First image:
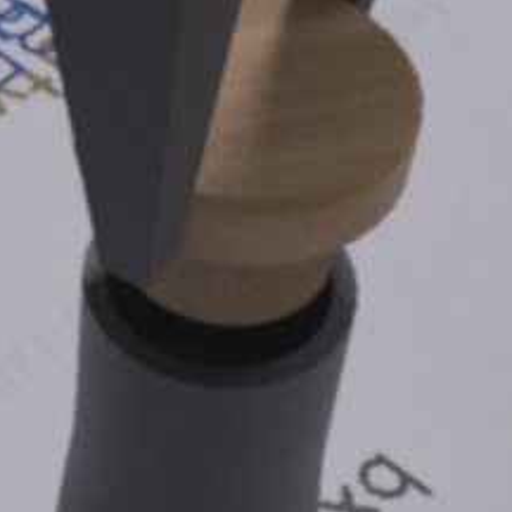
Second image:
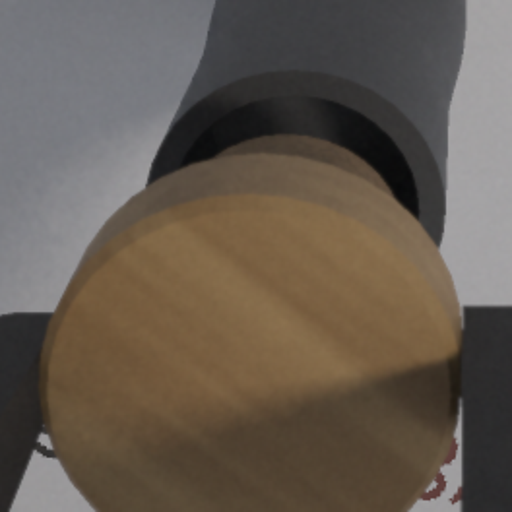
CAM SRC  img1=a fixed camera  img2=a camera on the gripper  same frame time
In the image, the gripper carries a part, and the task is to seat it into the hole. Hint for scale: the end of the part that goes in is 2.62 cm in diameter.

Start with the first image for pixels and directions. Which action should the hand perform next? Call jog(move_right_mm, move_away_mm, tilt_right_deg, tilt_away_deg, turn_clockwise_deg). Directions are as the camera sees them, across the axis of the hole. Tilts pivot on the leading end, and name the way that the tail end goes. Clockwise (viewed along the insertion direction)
jog(-0.2, 0.1, 0, 0, 0)
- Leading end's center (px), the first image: (225, 242)
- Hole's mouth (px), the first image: (218, 279)
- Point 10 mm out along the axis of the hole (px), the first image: (226, 223)
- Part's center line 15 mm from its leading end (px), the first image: (237, 154)
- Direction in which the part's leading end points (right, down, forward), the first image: [0.06, 0.68, 0.73]
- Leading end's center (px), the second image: (287, 244)
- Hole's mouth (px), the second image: (295, 211)
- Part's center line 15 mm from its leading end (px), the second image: (268, 323)
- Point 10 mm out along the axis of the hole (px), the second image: (284, 258)
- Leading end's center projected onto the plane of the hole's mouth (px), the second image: (295, 213)
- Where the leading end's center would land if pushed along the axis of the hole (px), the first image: (220, 279)
